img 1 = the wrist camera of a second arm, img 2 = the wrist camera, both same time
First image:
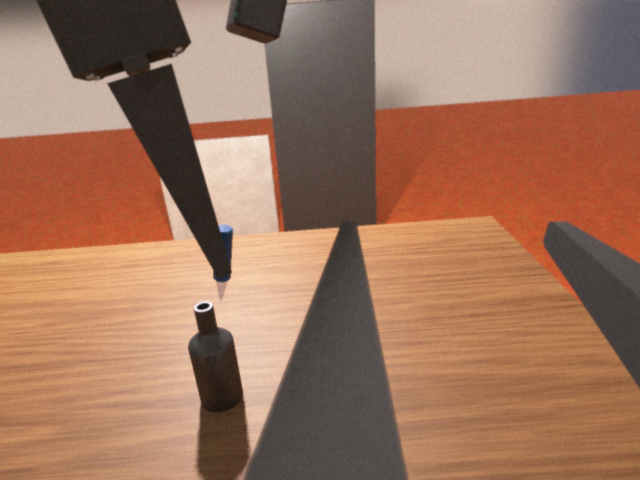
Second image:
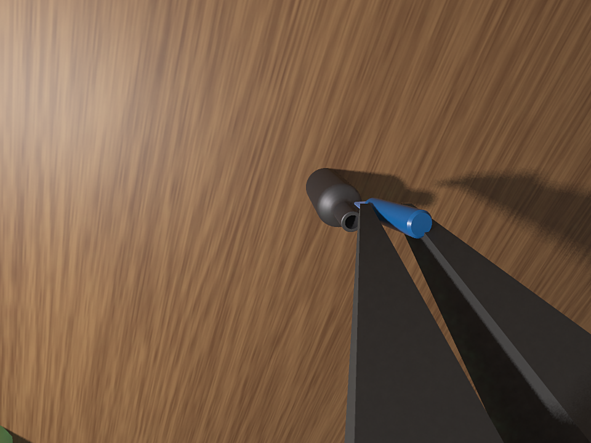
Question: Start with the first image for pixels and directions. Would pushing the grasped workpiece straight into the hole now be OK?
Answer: No. Tilt the grasped workpiece's rear end 9.5° left and 8.8° to the far side, pivoting on its tip. Shift the grasped workpiece 11.5 mm left. Then push it straight in.
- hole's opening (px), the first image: (203, 306)
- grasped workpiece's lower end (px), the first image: (221, 299)
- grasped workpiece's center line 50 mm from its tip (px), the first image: (223, 231)
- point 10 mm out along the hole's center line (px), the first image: (200, 292)
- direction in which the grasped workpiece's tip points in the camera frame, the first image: [-0.14, 0.85, 0.52]
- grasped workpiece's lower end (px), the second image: (355, 203)
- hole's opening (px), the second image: (352, 222)
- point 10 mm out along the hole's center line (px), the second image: (357, 229)
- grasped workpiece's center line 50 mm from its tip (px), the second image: (417, 223)
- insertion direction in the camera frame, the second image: [-0.10, -0.36, 0.93]
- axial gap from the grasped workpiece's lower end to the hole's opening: 2.0 mm
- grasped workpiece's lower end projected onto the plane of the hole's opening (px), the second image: (354, 202)
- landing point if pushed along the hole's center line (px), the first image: (221, 302)

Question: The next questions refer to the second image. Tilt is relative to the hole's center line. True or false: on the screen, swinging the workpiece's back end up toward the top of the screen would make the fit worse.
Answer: True

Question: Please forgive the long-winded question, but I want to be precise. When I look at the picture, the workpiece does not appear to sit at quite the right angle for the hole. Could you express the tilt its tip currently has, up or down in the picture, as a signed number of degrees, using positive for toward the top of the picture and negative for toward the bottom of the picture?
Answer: -9.0°
